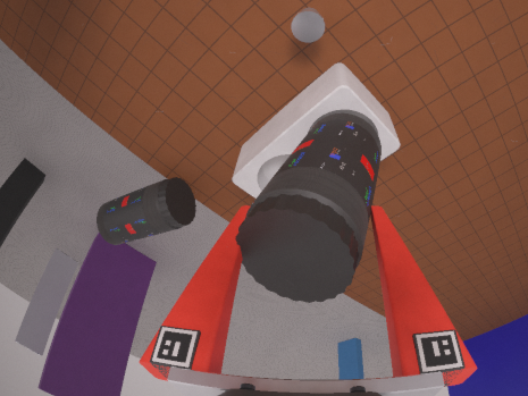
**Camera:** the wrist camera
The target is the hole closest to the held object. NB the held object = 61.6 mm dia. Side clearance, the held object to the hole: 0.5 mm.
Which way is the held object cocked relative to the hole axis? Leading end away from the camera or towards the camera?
Away

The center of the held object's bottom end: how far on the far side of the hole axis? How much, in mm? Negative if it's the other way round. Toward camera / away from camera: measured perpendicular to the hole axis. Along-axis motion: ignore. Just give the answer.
-2.6

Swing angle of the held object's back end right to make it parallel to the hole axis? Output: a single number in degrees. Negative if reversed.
13

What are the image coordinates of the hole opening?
[342, 141]

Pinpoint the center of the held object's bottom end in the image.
[344, 148]

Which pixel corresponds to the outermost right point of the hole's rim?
[378, 137]

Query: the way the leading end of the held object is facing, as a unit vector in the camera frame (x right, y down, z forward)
[0.23, -0.50, 0.83]

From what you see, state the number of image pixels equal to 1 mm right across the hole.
1.2

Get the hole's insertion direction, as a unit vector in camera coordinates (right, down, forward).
[-0.02, -0.69, 0.73]

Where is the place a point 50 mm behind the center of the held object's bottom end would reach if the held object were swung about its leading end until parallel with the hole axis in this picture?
[349, 189]

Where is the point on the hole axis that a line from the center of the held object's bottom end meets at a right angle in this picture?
[344, 151]

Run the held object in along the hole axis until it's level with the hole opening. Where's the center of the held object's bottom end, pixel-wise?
[343, 139]
